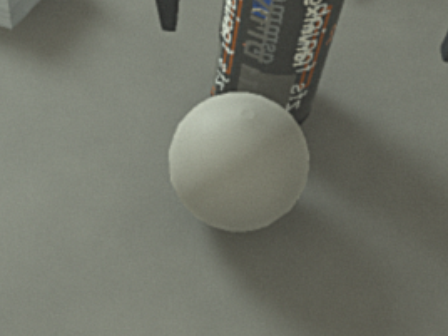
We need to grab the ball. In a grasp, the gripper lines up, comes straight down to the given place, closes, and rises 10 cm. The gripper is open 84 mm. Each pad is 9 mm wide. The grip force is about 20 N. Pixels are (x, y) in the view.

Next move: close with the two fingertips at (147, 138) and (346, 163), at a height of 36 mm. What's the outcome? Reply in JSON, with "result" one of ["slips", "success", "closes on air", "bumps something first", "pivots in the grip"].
{"result": "success"}
